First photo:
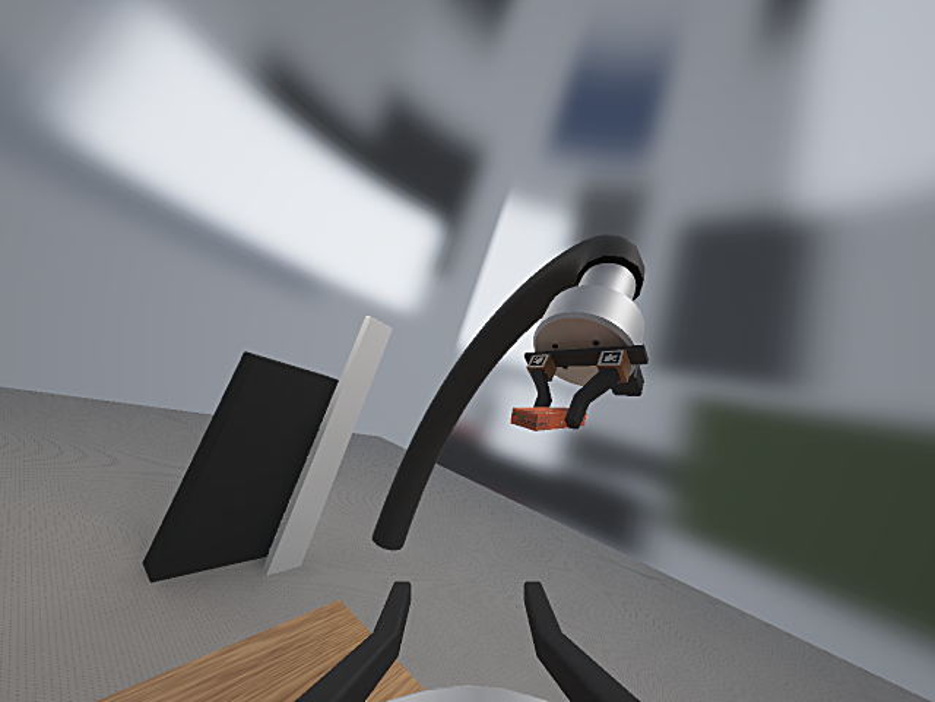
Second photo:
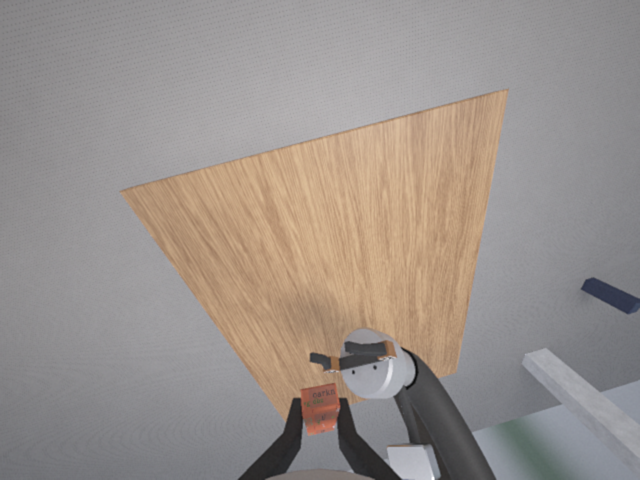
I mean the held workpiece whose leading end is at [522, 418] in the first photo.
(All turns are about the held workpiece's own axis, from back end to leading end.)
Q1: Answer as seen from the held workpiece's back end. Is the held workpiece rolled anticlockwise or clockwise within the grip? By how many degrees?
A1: Anticlockwise, 9°
